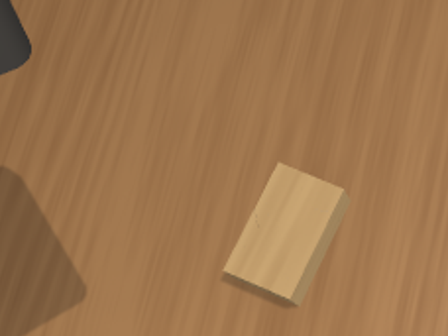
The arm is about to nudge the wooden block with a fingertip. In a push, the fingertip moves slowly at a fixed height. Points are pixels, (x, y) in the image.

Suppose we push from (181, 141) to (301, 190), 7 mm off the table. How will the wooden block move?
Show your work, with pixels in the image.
In the image, it goes mostly right.
The center of mass is at (289, 234).
The push's line passes above the center of mass.
Pushing right, above the center of mass, turns it clockwise.
Answer: It slides, and turns clockwise by about 30° (seen from above).
